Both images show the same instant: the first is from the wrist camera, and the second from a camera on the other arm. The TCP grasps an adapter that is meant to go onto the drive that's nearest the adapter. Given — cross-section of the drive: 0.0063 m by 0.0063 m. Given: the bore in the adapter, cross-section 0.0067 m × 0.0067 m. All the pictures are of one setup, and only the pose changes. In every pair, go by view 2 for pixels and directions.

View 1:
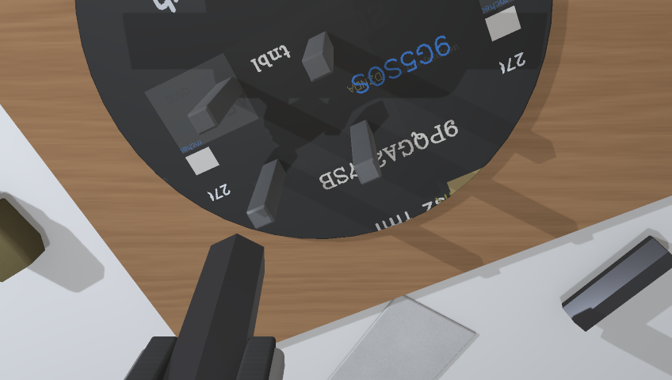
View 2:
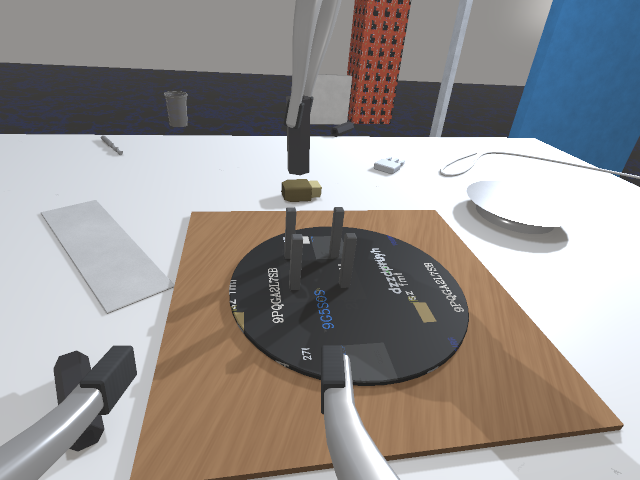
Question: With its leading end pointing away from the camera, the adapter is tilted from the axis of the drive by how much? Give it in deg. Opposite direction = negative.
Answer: 0

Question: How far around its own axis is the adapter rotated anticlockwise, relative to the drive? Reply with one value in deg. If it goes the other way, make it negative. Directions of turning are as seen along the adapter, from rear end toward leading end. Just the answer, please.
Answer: 2

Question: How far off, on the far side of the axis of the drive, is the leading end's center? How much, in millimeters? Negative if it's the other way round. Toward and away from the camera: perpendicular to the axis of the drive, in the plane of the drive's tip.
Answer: 0.5
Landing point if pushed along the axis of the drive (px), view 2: (296, 208)

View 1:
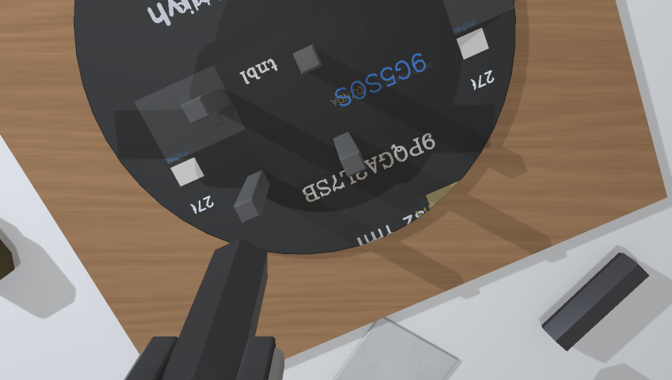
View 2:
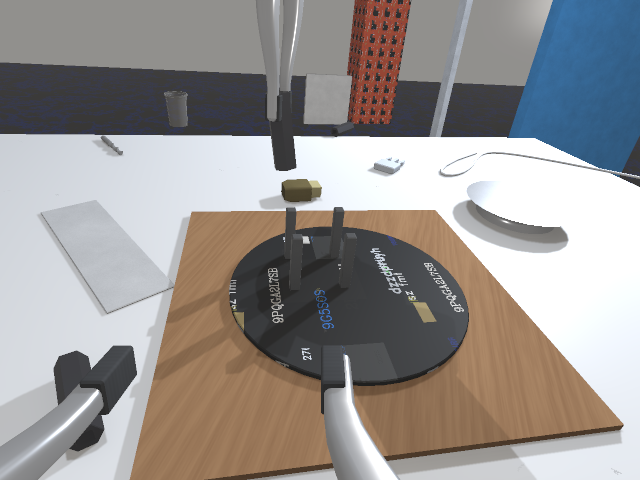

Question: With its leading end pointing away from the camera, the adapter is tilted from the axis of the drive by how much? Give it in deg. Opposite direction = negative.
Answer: -6

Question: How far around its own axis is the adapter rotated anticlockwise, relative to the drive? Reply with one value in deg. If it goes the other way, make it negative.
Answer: 4

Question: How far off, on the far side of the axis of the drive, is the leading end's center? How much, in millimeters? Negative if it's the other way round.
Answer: -0.1
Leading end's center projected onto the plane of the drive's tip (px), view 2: (284, 208)

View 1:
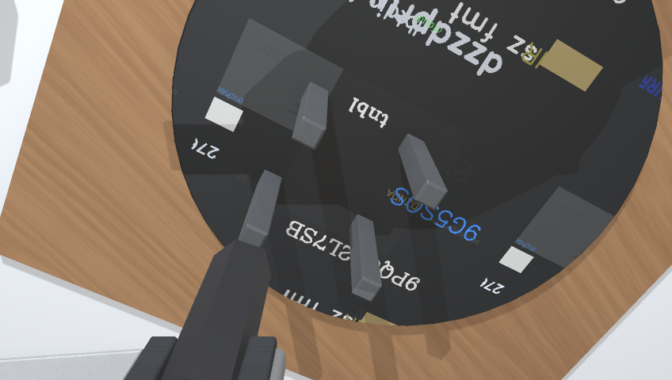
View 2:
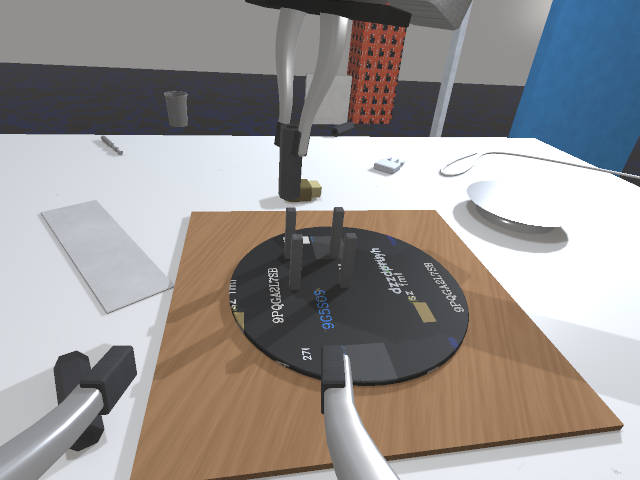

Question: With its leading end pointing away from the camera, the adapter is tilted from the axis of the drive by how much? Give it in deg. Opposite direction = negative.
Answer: -1

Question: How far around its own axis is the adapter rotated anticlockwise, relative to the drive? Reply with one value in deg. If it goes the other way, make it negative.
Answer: 6

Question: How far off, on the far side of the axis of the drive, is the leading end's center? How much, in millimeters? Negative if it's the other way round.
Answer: -0.1
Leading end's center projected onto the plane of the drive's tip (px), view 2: (288, 208)

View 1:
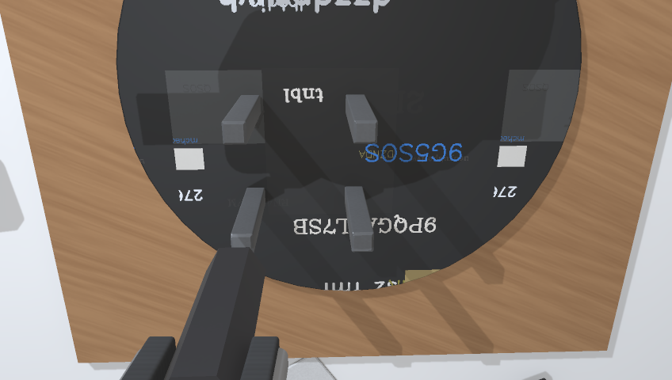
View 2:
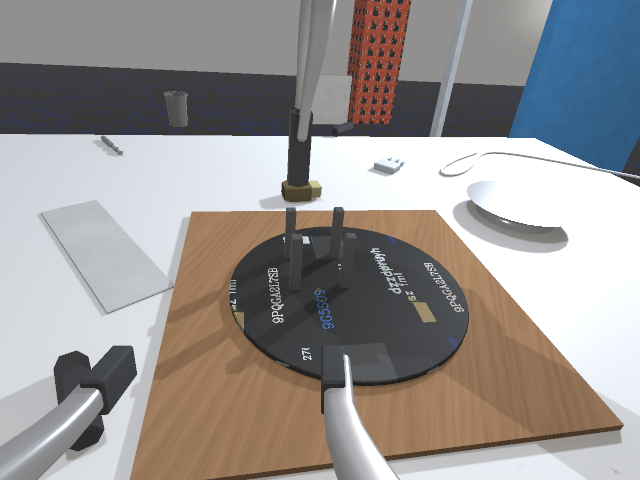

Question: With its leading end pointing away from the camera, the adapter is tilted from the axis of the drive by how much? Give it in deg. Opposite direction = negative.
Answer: 0

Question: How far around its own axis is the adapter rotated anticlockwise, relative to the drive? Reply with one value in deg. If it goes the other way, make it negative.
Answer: 0

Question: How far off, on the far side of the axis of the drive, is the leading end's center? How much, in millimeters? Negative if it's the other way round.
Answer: -1.0
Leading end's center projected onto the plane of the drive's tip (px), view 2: (296, 209)
